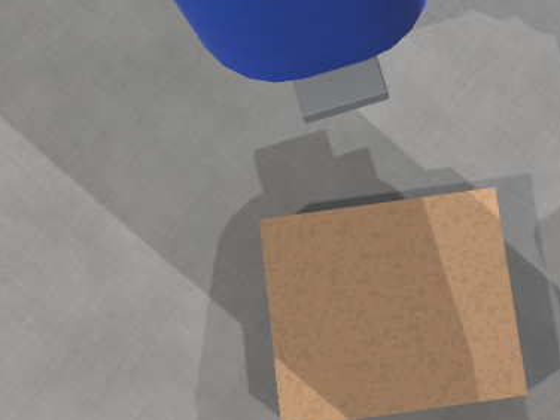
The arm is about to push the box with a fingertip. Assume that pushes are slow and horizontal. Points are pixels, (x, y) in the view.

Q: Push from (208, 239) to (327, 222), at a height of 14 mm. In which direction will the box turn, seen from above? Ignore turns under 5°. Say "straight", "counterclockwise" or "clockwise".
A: clockwise
